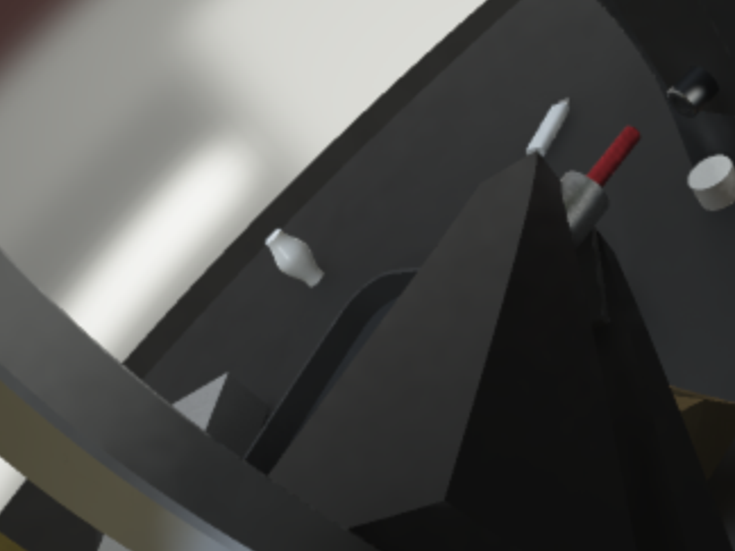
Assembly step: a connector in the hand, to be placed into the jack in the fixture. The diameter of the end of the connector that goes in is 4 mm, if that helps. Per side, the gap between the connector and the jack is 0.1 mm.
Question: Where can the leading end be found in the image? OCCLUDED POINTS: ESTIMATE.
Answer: [634, 131]
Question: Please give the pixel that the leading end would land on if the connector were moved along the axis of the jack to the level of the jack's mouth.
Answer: [669, 95]
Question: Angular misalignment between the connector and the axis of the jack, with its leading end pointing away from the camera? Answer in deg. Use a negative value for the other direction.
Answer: 11
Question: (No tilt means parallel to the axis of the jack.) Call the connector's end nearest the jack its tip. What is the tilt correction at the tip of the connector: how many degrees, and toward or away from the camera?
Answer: 11° toward the camera
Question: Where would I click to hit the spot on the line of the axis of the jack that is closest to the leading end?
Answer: [645, 141]
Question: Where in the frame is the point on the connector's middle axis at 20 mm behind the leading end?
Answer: [580, 198]
